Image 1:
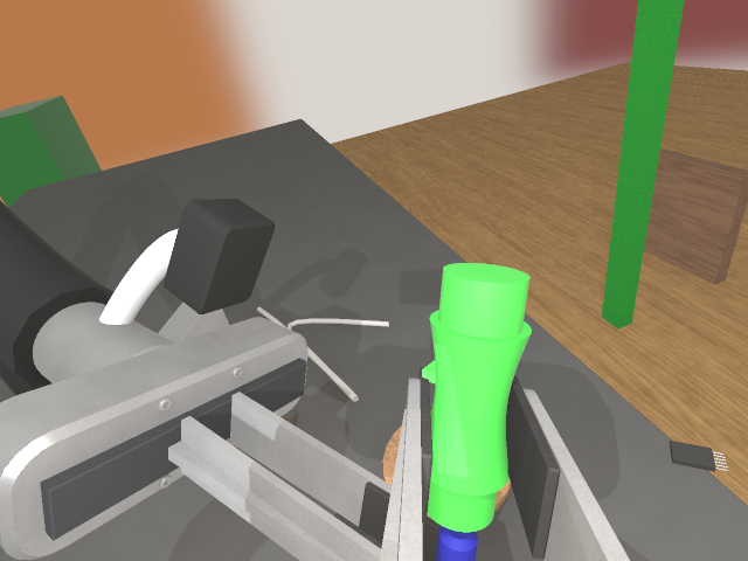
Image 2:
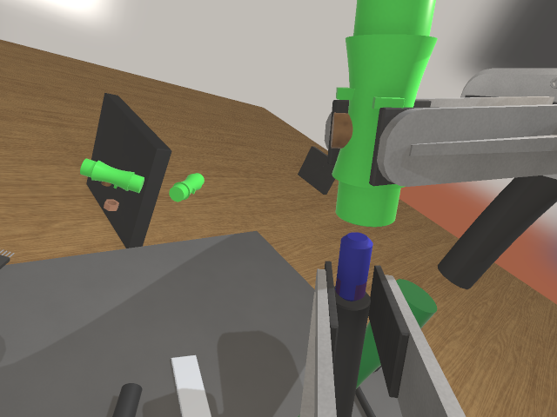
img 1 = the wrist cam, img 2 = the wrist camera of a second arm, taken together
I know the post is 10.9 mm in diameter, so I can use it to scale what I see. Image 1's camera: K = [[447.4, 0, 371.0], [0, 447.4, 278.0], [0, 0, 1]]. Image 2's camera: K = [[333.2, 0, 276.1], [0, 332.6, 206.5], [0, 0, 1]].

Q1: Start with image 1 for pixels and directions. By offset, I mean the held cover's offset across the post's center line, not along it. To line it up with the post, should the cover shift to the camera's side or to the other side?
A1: the other side

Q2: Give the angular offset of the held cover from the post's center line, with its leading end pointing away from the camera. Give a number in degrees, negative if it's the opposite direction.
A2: 0

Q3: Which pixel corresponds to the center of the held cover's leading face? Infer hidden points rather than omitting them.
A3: (457, 504)

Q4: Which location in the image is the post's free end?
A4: (458, 529)

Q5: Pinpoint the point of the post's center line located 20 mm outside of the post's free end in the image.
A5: (466, 467)

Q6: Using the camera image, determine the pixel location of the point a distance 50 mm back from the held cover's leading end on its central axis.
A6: (478, 333)

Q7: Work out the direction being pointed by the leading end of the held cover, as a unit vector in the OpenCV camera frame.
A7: [-0.05, 0.97, 0.25]

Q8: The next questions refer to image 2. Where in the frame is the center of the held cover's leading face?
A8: (364, 214)

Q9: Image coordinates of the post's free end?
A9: (357, 236)

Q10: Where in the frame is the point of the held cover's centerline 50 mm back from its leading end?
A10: (388, 50)

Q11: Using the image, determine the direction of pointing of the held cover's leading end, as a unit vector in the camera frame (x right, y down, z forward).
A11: [-0.03, 0.93, 0.37]

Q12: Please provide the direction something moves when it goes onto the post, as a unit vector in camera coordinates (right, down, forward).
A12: [-0.03, 0.93, 0.37]

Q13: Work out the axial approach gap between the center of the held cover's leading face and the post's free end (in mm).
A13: 8.7 mm

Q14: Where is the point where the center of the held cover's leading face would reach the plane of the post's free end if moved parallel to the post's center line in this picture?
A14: (361, 238)

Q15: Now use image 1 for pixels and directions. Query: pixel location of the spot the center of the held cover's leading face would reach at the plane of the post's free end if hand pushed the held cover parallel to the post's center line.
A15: (454, 530)

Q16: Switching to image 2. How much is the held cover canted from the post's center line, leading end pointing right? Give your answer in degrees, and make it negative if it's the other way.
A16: 0
